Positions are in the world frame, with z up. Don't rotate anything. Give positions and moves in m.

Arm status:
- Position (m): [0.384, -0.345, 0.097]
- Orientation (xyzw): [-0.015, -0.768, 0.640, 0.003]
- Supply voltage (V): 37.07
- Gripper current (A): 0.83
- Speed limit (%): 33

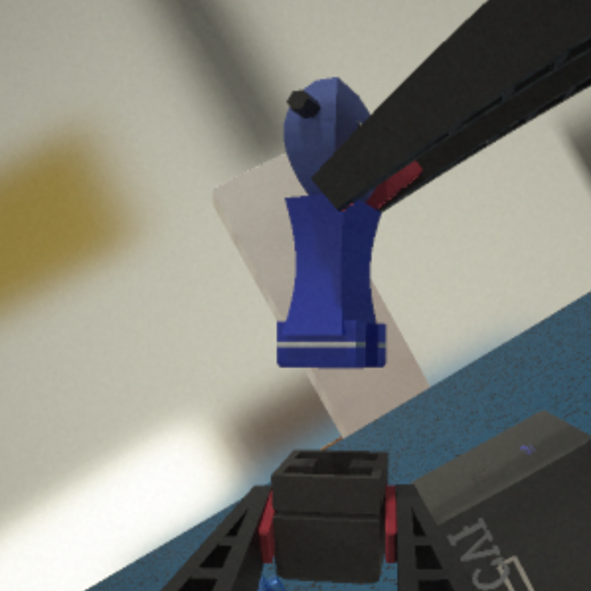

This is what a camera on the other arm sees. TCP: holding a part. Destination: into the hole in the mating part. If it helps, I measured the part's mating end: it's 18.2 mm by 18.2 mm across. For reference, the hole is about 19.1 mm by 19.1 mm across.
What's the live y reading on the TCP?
-0.345
